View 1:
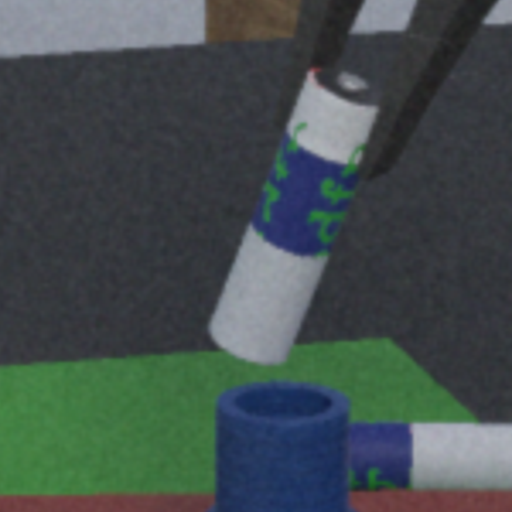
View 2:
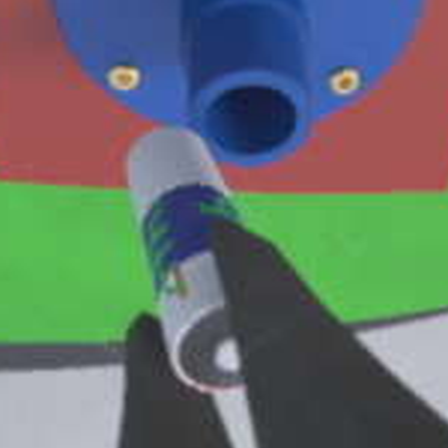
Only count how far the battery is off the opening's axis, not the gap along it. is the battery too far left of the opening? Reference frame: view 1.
yes
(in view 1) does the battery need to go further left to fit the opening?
no
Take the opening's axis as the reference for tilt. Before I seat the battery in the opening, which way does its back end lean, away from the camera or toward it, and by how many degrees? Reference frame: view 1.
Toward the camera, by 10.2 degrees.
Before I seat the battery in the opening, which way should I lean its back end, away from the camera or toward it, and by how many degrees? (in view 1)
Away from the camera, by 10.2 degrees.
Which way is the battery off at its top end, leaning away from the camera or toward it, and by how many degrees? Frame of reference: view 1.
Toward the camera, 10.2°
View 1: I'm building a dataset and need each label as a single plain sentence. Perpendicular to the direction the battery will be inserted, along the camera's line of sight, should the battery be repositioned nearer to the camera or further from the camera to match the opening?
It should be repositioned nearer to the camera.
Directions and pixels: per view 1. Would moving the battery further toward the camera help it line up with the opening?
Yes
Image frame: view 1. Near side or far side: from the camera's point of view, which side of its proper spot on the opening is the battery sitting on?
Far side
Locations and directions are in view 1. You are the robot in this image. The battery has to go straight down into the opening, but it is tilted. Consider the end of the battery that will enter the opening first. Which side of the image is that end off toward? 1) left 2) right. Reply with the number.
1
